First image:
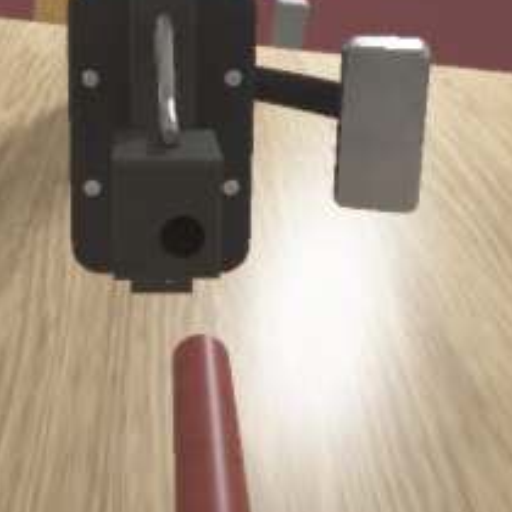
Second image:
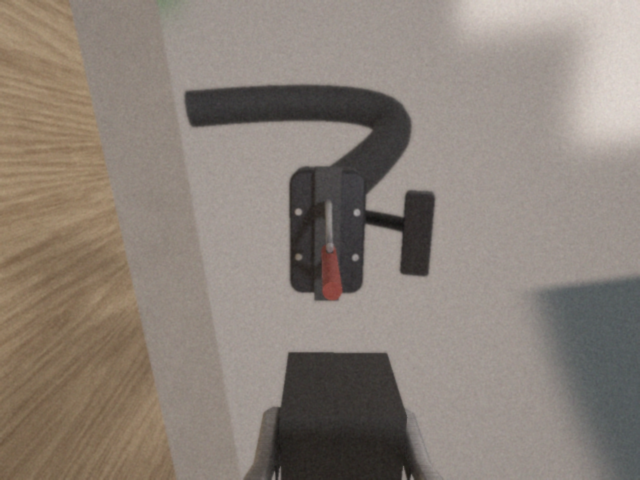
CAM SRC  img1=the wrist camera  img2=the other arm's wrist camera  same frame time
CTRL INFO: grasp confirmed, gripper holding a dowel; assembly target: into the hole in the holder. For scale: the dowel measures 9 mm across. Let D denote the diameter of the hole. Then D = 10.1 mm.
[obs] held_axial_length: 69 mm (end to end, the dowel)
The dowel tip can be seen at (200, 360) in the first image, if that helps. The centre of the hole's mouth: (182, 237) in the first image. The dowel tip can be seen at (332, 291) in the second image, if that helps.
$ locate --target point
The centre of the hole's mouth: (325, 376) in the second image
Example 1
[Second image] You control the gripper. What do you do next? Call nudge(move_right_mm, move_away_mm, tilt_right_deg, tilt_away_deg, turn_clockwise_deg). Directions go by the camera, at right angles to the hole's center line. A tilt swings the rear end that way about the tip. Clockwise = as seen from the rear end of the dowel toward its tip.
nudge(-4.2, -0.6, 0, -2, 0)
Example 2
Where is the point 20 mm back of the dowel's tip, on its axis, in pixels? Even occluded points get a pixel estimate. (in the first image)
(206, 431)
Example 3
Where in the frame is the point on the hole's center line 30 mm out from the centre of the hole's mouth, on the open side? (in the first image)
(189, 292)
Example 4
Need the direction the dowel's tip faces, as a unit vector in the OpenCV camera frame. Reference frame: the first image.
[0.02, -0.24, 0.97]
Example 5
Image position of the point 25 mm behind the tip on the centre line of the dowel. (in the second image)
(330, 273)
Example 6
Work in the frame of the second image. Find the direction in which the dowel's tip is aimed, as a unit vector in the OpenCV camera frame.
[0.00, 0.24, -0.97]
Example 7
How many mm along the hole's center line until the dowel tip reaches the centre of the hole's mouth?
65.2 mm
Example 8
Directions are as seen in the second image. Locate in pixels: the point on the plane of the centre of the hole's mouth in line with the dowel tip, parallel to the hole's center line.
(339, 377)
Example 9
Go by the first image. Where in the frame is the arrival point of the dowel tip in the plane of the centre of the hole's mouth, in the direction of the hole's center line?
(181, 219)
